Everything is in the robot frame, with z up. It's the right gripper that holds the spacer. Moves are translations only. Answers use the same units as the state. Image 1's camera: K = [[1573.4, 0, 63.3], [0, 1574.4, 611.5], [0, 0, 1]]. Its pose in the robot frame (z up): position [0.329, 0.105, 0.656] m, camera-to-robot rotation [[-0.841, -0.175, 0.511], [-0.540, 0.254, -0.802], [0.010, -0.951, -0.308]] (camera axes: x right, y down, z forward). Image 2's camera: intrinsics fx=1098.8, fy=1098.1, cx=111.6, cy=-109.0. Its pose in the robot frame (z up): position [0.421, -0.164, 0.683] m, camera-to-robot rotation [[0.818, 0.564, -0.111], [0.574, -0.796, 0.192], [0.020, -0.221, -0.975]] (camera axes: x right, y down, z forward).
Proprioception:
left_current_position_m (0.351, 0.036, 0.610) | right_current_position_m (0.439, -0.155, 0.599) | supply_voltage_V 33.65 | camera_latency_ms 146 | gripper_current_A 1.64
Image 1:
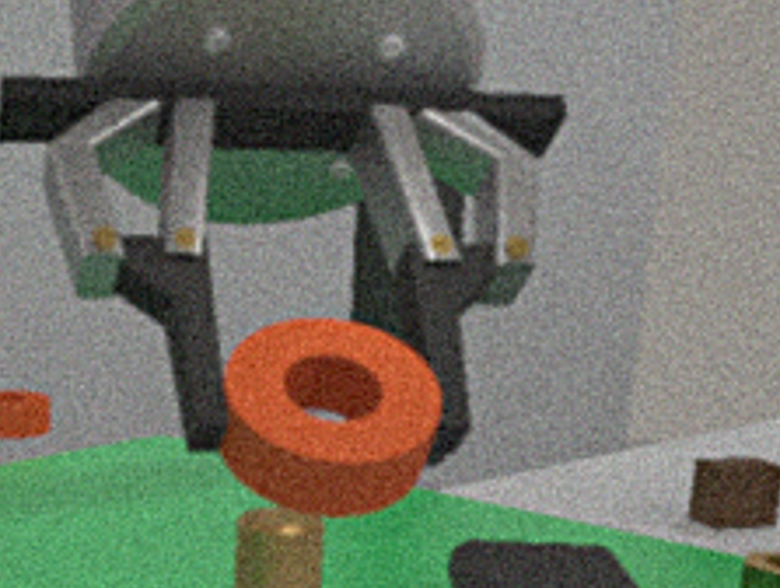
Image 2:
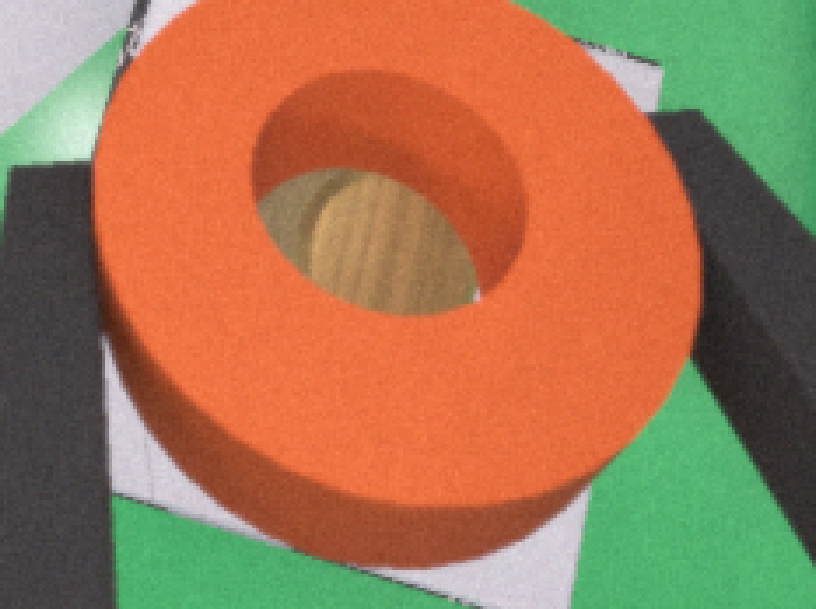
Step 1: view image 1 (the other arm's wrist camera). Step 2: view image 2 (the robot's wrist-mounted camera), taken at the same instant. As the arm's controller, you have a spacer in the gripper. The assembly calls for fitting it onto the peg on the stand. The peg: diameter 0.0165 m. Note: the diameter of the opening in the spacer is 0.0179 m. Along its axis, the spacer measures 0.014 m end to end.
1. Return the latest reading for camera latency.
146 ms

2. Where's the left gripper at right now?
(0.351, 0.036, 0.610)
